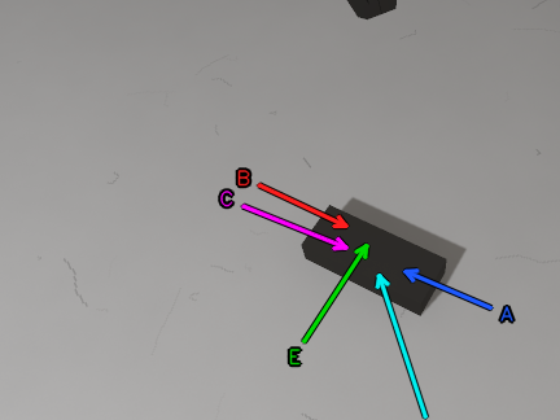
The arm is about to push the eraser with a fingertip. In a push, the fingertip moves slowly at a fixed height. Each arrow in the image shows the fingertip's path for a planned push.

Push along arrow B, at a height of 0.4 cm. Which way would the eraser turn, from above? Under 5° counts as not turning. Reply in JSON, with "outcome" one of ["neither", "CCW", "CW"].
{"outcome": "CW"}
